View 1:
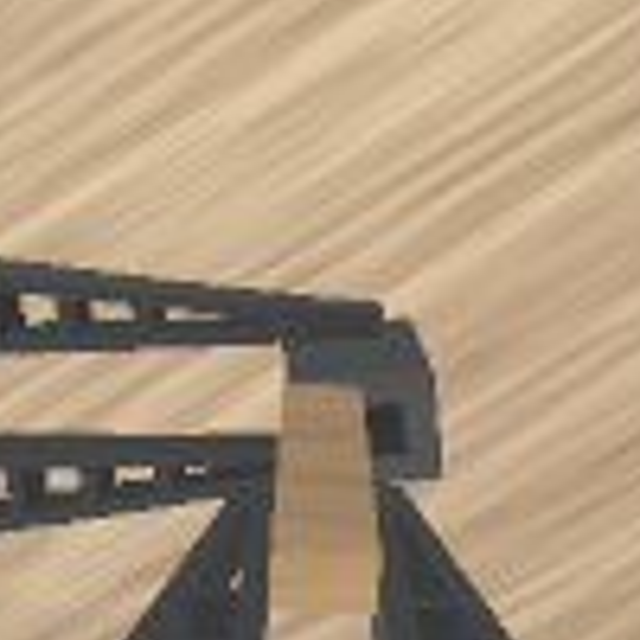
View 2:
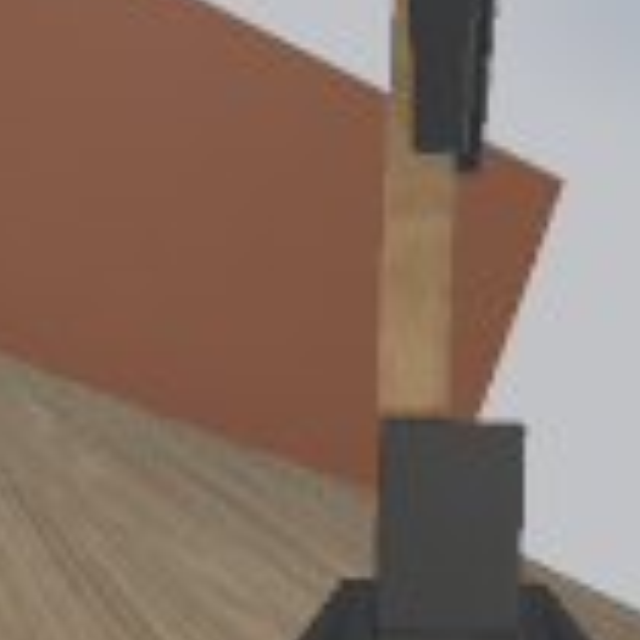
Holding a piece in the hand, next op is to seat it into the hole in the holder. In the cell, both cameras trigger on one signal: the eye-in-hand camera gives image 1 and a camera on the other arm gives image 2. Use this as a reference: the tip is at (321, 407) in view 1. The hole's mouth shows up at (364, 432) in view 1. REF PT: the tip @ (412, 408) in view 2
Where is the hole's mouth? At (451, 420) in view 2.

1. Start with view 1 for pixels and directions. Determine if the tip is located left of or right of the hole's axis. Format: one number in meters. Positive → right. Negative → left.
-0.0041
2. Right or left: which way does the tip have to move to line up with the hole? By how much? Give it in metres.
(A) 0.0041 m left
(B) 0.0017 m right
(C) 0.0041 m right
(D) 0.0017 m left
C
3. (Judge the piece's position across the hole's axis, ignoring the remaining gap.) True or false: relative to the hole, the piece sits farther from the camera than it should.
False
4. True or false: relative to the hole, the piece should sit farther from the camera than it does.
True
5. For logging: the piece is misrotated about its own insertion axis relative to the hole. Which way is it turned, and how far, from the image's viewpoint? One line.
clockwise 9 degrees
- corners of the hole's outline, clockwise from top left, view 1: (320, 411), (404, 402), (409, 453), (325, 463)
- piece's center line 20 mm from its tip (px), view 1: (322, 469)
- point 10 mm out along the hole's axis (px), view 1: (371, 462)
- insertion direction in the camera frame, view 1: [-0.03, -0.01, 1.00]
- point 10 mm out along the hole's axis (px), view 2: (454, 312)
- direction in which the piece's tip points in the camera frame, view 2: [-0.03, 0.98, -0.18]
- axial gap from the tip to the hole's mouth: 0.0009 m
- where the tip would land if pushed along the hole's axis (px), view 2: (412, 418)
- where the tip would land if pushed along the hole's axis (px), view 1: (320, 405)
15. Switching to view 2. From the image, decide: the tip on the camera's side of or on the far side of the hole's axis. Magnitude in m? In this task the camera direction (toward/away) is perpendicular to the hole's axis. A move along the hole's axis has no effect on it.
0.0044 m to the camera's side
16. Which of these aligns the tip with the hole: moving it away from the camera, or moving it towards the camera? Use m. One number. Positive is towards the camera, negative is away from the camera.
-0.0044
